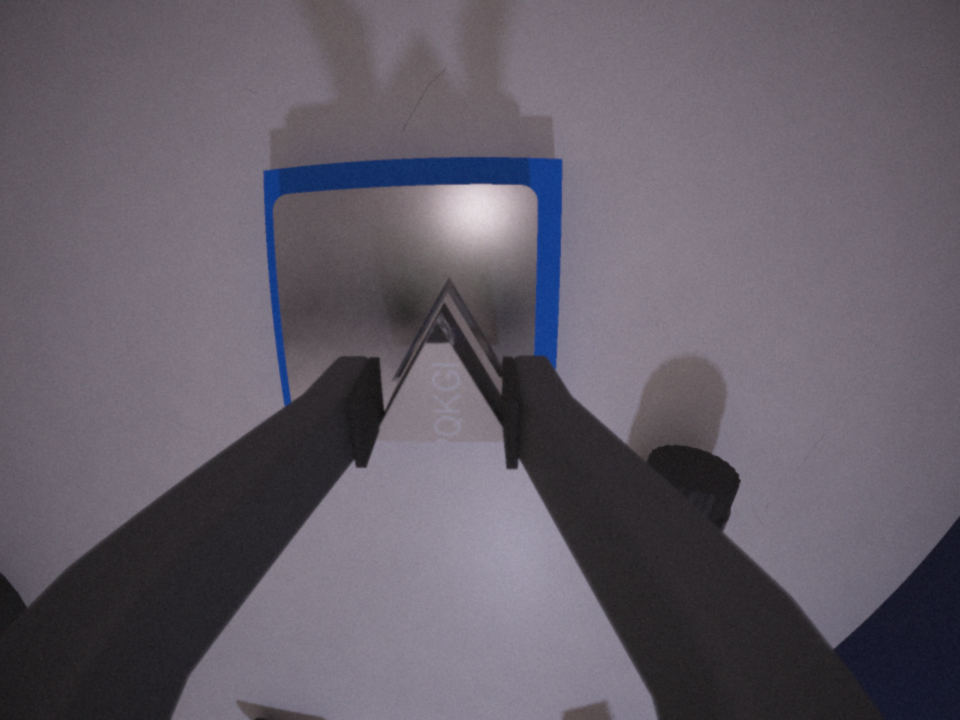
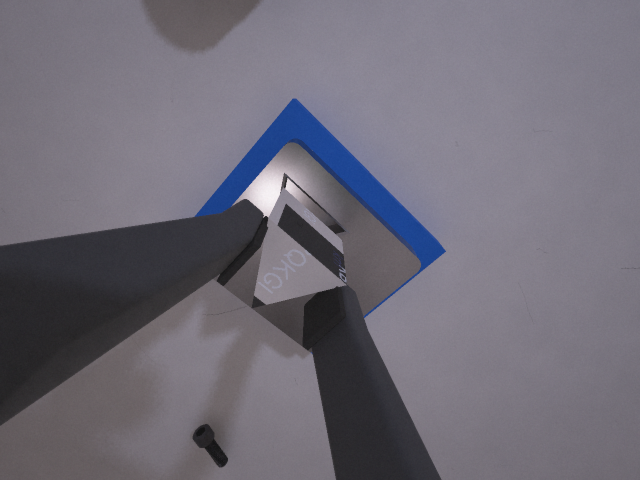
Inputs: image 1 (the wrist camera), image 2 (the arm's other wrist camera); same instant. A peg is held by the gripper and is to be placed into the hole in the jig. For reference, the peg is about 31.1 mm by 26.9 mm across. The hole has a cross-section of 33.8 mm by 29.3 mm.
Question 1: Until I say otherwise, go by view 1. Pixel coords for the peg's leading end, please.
(448, 354)
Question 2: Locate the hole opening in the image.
(450, 348)
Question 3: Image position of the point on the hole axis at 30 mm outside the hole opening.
(443, 384)
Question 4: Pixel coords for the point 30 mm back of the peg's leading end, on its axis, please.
(441, 395)
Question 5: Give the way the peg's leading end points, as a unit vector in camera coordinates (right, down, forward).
[-0.01, -0.31, 0.95]
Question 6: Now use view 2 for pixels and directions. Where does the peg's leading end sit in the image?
(298, 229)
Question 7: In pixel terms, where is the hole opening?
(300, 221)
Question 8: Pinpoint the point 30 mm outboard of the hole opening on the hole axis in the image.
(294, 251)
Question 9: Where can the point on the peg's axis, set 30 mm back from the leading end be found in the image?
(290, 264)
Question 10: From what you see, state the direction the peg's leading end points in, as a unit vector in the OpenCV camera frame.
[0.03, -0.40, 0.92]
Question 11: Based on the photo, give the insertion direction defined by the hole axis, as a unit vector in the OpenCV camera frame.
[0.03, -0.40, 0.92]
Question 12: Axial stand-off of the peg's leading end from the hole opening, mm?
8.5 mm
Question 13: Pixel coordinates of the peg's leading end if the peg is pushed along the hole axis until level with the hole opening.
(299, 222)
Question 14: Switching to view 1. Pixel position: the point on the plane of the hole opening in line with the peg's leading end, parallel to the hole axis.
(450, 346)
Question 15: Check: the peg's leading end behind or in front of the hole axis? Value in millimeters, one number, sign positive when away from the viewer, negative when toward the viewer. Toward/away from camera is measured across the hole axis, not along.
-0.6
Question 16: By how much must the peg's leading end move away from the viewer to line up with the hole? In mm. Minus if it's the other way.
0.6
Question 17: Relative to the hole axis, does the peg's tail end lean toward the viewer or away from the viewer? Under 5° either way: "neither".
neither
